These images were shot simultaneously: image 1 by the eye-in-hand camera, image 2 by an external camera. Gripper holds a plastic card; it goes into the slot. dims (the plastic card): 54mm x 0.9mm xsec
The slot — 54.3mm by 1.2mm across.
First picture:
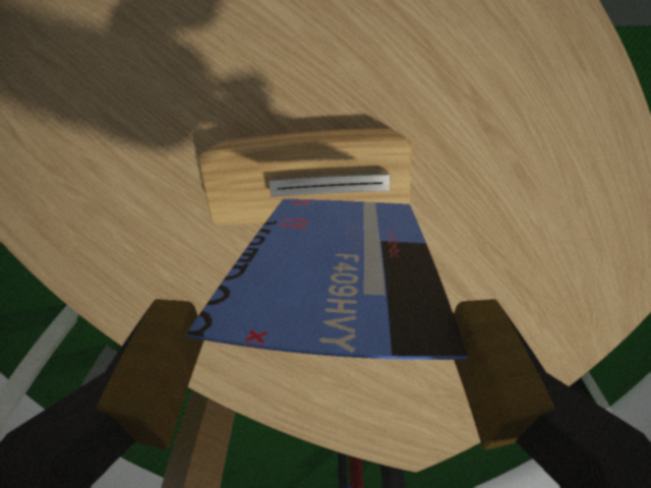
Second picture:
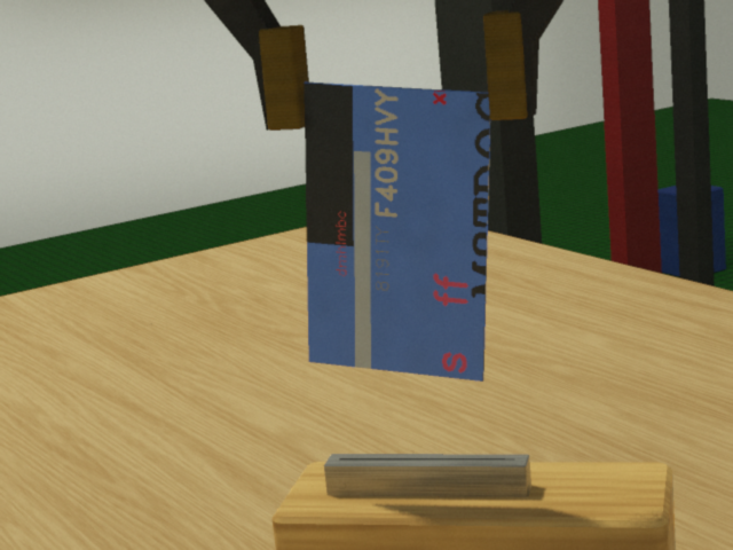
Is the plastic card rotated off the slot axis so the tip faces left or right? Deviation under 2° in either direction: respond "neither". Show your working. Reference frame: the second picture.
Tip at (394, 371)
50 mm back along its center line: (395, 210)
If it were straight, that would be at (379, 208)
The difference has a component of 15.6 px right
At about 3.46 px/mm, that's 15.6 / 3.46 = 4.5 mm
Its tail end leans asin(4.5 / 50) = 5° that way, so its tip points left
=> Left

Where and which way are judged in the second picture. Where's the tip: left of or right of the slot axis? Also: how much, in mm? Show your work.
Tip at (394, 371), slot at (425, 459)
Gap along the axis ≈ 28.9 mm
Pushed straight in, it lands at (403, 461)
Its miss has a component of 22.5 px left
Scale that way ≈ 3.3 px/mm
Offset = 22.5 / 3.3 = 6.8 mm
=> Left, 6.8 mm

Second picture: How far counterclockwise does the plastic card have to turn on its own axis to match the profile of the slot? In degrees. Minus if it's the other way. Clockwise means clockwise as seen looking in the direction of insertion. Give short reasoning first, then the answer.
Across its tip, its midline runs from (313, 362) to (479, 380)
Matched to the slot, that would run from (312, 364) to (479, 378)
So it's rolled about 3° clockwise
=> 3

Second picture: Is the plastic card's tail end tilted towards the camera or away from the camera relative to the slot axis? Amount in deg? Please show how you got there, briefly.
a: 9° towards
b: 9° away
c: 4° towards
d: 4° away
If it were straight, the plastic card would be seen about 71° from end-on
It's seen about 67° from end-on
Its tail end leans 71 - 67 = 4° towards the camera, so its tip points away from the camera
=> c
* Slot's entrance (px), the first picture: (329, 185)
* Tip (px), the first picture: (346, 201)
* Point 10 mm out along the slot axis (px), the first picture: (330, 191)
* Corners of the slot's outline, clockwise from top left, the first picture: (279, 187), (380, 181), (380, 184), (279, 189)
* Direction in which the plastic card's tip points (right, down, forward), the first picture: [0.11, -0.44, 0.89]
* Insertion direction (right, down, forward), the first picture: [0.00, -0.48, 0.88]
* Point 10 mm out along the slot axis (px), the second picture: (422, 428)
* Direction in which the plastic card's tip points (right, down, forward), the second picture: [0.00, 0.94, 0.33]
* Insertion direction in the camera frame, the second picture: [0.09, 0.96, 0.26]
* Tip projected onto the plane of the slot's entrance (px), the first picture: (342, 181)
